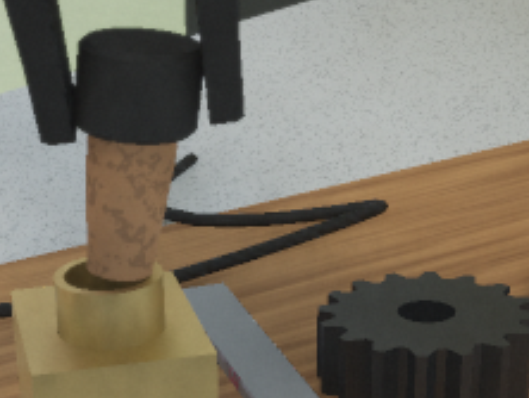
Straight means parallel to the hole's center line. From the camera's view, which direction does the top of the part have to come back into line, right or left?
Left
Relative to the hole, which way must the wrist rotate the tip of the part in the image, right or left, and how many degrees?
Right, 8.5 degrees
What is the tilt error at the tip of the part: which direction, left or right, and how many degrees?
Left, 8.5°
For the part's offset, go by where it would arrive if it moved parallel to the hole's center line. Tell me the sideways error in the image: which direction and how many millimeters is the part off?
Right, 2.0 mm
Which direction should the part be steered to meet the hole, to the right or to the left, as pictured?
It should be steered to the left.
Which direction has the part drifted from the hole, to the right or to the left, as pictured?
It has drifted to the right.
